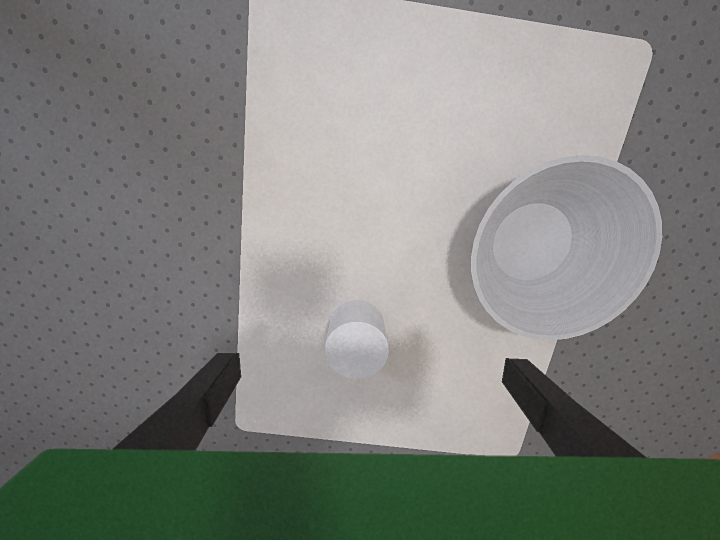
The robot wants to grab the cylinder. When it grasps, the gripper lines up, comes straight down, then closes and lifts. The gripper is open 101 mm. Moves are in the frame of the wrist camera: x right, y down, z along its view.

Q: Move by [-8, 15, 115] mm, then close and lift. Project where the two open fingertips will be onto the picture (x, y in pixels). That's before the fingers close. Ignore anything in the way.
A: [287, 338] and [423, 341]

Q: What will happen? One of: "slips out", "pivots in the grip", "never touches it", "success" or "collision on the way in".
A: success

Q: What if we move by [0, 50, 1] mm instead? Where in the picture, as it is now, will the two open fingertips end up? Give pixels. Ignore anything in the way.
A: [241, 494] and [502, 497]

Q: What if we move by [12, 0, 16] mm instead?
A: [282, 353] and [513, 358]

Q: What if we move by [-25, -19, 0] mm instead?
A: [174, 316] and [437, 321]

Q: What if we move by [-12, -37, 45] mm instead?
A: [249, 267] and [442, 272]

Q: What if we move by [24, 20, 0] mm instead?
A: [304, 416] and [566, 421]

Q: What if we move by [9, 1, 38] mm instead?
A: [286, 343] and [487, 347]

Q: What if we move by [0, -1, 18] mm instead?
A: [255, 350] and [485, 355]

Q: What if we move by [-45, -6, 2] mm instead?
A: [127, 346] and [386, 351]
